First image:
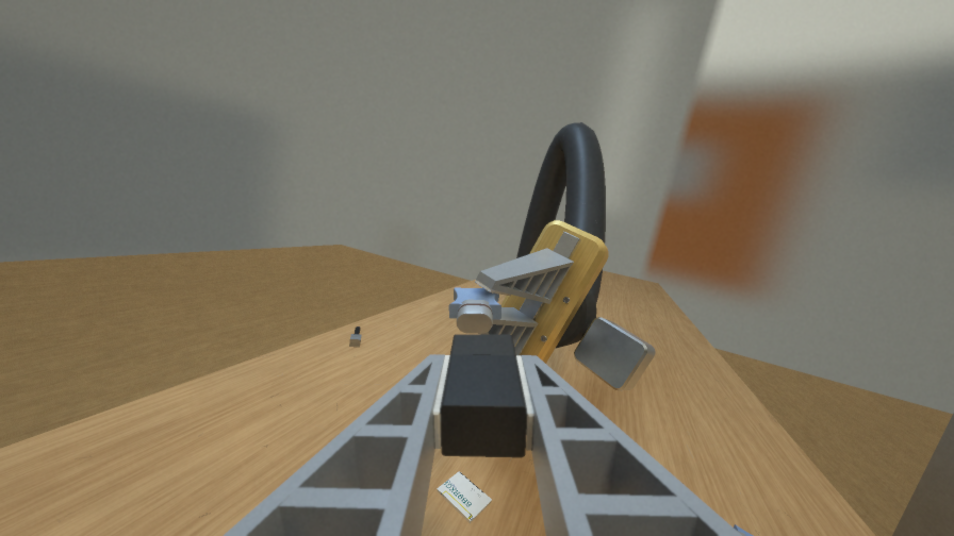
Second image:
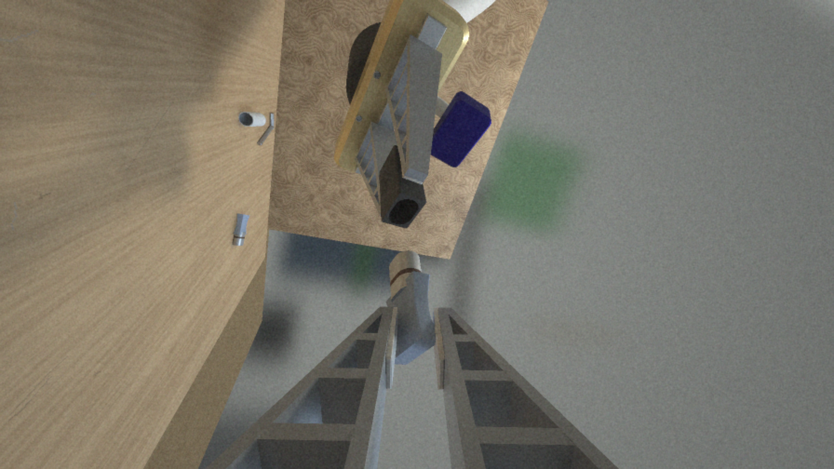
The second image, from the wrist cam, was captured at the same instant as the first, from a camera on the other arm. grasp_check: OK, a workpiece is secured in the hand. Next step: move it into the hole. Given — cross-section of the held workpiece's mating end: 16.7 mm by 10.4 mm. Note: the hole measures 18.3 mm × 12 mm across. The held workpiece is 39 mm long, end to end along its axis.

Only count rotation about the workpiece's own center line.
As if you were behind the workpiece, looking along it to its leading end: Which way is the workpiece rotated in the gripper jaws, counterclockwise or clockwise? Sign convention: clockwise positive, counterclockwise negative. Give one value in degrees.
28
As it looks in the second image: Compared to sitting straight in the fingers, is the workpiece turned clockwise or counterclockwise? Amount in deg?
28° clockwise
